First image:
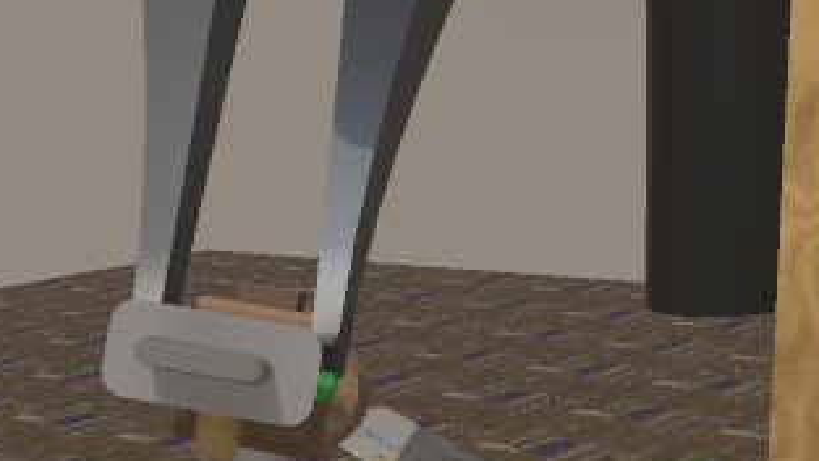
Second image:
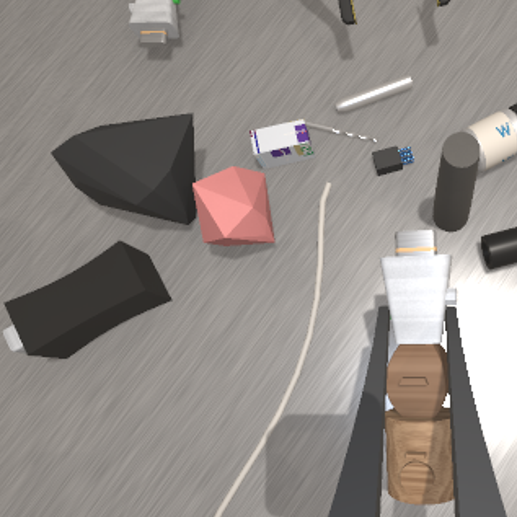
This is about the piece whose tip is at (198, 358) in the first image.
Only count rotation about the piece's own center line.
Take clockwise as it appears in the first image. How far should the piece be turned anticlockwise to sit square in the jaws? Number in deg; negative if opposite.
11
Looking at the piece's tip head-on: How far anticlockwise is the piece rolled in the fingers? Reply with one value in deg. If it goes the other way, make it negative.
-11
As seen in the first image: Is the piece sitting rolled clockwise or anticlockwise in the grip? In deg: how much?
11° clockwise
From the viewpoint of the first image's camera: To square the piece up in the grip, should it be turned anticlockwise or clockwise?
Anticlockwise
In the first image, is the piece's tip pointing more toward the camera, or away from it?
Toward
